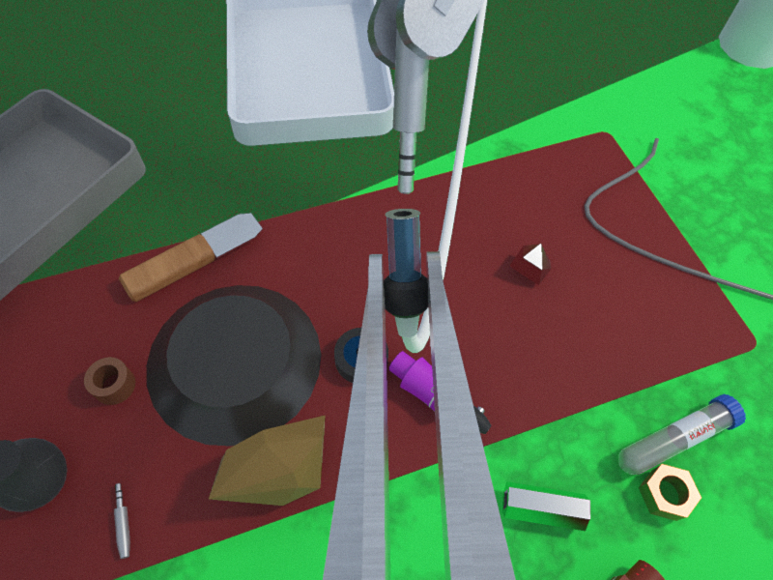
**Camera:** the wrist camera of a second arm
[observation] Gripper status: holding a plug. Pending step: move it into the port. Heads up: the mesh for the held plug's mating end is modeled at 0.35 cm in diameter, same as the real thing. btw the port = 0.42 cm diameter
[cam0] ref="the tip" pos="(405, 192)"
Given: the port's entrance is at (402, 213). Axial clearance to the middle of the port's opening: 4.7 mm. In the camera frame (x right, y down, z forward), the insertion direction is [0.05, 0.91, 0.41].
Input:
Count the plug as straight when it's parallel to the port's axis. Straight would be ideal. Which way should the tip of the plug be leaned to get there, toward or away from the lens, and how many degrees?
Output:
Toward the lens, 5°
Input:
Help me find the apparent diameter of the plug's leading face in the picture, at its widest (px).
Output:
11 px
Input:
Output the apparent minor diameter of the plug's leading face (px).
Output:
4 px
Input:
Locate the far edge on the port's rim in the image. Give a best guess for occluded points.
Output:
(402, 211)
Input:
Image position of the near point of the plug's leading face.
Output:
(405, 193)
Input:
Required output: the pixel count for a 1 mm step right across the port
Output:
4.5
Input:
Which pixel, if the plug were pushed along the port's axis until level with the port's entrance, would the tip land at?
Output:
(406, 212)
